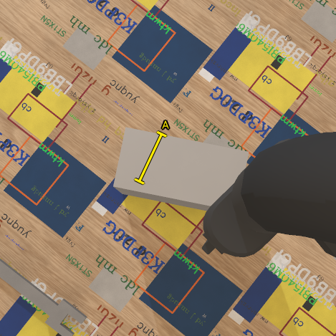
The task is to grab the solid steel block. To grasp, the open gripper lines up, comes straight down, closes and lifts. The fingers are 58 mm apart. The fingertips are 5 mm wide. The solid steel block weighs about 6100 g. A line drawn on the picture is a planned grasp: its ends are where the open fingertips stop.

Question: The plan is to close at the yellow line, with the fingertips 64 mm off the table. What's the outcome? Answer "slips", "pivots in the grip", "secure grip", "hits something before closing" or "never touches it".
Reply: hits something before closing
